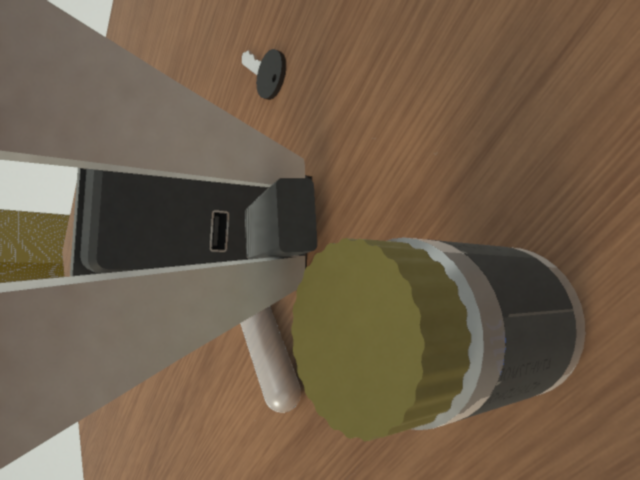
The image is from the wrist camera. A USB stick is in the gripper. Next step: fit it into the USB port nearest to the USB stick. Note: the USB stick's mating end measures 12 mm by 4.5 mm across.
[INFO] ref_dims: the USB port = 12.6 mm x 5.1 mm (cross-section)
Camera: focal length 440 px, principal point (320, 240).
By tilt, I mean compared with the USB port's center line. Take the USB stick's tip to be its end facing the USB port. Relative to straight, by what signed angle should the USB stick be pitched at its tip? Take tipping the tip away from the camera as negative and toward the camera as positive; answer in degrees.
+18.7°

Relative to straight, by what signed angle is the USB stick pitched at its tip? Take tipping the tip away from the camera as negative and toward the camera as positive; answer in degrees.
-18.7°

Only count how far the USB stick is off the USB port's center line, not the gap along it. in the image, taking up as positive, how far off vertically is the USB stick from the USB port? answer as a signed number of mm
-2 mm

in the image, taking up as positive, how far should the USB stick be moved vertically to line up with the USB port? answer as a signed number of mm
+2 mm

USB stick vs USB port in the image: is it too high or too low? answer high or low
low

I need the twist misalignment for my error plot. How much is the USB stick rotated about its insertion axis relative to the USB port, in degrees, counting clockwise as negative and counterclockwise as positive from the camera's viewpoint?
4.6°

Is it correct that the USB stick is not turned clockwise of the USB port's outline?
Yes

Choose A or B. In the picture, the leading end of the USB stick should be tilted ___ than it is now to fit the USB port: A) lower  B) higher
B

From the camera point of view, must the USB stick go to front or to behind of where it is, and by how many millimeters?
To front, 5 mm
